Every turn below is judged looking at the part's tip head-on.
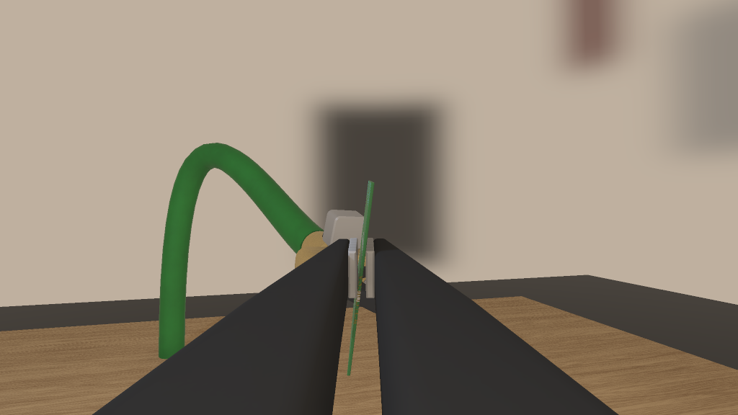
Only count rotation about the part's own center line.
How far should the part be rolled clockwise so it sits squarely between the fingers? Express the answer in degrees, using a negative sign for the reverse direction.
7
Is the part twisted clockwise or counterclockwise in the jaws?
Counterclockwise
